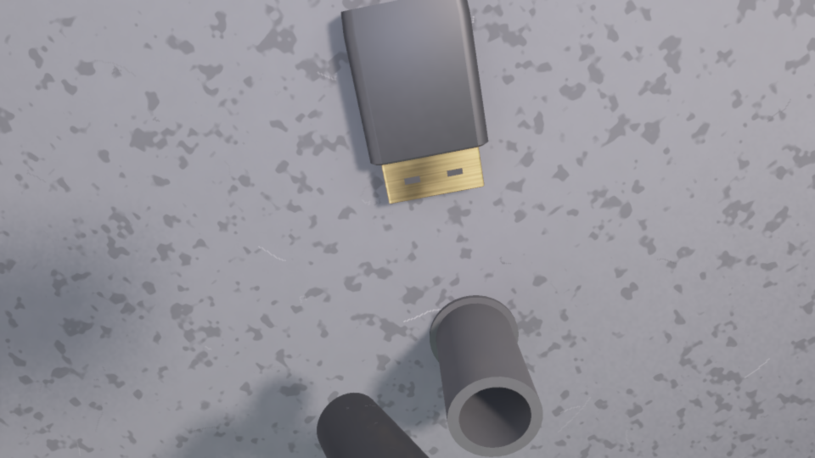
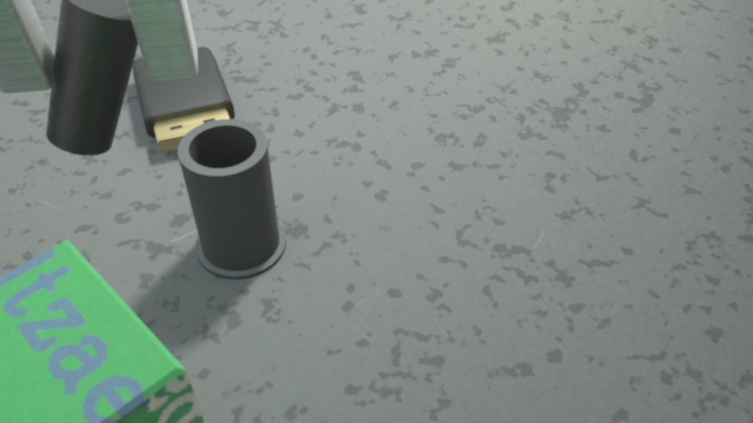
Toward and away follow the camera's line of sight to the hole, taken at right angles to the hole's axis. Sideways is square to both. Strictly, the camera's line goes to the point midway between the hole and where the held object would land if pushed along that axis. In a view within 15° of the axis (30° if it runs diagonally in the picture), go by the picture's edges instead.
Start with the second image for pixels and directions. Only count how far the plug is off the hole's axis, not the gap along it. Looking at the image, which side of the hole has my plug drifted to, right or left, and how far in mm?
Left, 34.6 mm
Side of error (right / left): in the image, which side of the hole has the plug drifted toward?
Left
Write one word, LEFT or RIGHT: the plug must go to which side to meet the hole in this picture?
RIGHT
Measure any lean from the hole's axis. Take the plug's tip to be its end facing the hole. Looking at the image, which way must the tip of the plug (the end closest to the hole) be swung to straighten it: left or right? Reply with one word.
right
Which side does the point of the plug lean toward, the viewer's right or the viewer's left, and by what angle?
The viewer's left, 25°
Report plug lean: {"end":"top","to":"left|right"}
{"end":"top","to":"right"}
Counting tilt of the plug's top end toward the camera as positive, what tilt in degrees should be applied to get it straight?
4°
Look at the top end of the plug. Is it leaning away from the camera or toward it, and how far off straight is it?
Away from the camera, 4 degrees
